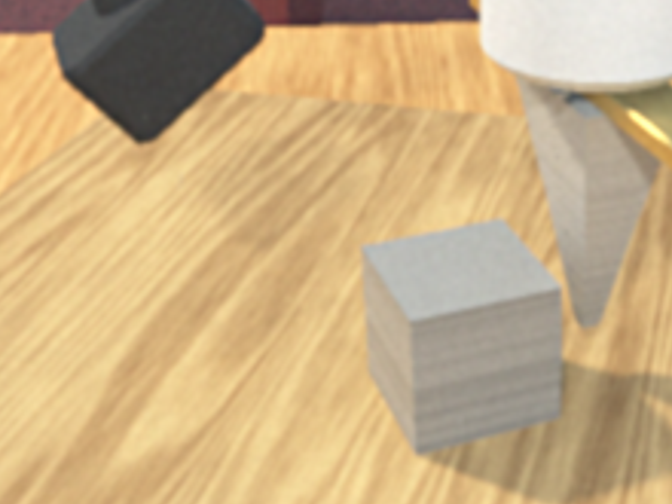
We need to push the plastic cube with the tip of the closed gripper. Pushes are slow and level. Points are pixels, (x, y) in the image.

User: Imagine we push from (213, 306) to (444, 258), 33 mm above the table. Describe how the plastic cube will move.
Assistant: It slides, and turns clockwise by about 35° (seen from above).
